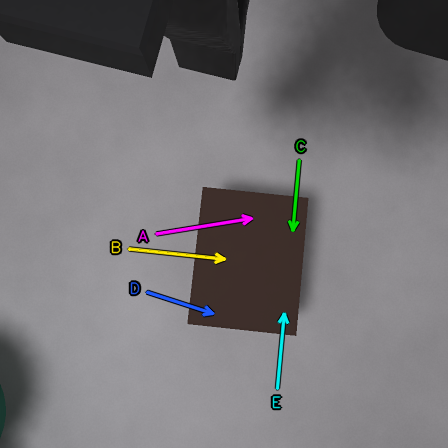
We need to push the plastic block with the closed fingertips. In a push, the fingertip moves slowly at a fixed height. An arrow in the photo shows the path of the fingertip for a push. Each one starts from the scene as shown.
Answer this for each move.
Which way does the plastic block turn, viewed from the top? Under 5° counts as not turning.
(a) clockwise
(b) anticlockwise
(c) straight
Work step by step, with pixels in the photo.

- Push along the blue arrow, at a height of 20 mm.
Center of mass: [246, 261]
Path: [147, 292] to [212, 313]
Looking along the push, its line passes 30 mm right of the center of mass.
Pushing on the right turns it counterclockwise.
Answer: b

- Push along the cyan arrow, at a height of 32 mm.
Center of mass: [246, 261]
Path: [277, 388] to [284, 314]
Looking along the push, its line passes 20 mm right of the center of mass.
Pushing on the right turns it counterclockwise.
Answer: b
